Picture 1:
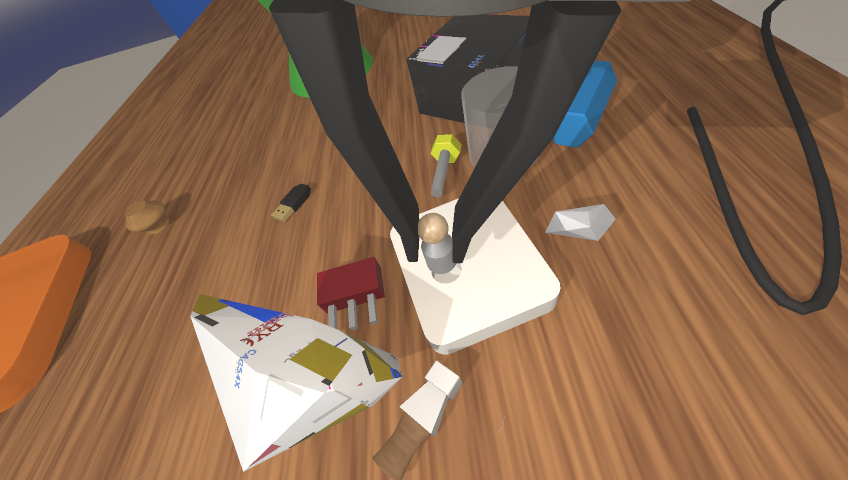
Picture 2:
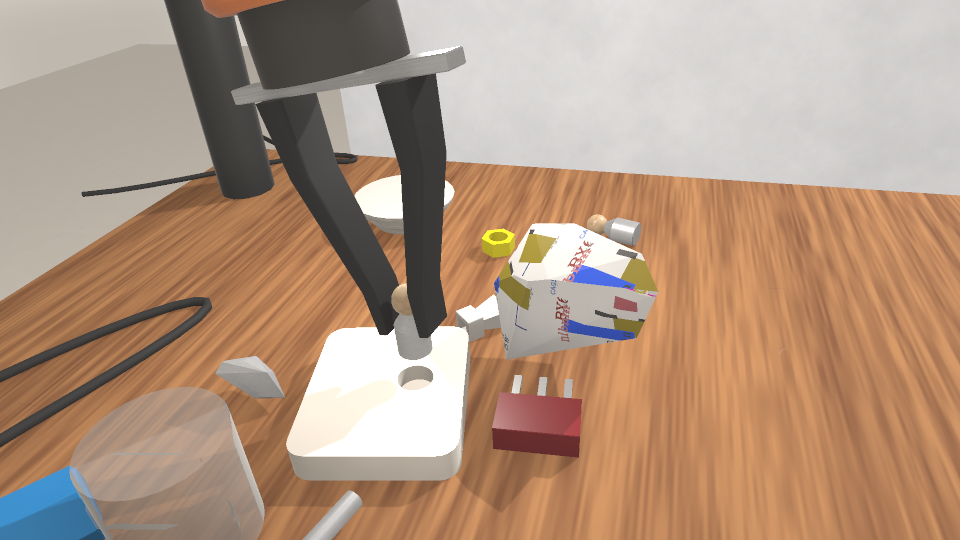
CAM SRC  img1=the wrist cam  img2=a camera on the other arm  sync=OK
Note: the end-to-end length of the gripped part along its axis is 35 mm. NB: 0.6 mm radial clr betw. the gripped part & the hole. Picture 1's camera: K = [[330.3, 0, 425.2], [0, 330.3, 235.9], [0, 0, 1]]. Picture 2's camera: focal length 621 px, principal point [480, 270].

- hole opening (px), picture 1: [446, 270]
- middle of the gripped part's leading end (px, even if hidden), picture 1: [441, 261]
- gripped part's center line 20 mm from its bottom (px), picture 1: [435, 238]
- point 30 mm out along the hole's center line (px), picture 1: [436, 238]
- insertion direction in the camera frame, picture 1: [0.20, 0.59, 0.78]
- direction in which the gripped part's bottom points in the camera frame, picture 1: [0.18, 0.59, 0.79]
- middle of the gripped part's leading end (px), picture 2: [415, 349]
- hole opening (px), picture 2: [415, 377]
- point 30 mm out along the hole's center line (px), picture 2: [408, 326]
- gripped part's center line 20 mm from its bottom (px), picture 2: [410, 314]
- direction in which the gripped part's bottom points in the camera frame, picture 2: [0.07, 0.85, 0.53]
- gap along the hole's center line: 14.4 mm
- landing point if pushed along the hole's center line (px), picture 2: [418, 373]
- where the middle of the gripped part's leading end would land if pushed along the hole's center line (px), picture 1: [446, 275]
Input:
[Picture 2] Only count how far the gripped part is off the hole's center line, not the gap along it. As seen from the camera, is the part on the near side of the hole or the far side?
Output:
far
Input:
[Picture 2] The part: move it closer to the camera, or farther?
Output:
Closer
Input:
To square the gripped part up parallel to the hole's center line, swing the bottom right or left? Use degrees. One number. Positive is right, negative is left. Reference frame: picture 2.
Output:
-1
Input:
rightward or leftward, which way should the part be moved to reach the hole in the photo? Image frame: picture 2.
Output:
leftward
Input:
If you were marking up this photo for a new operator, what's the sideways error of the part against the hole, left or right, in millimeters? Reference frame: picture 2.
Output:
Right, 1.8 mm
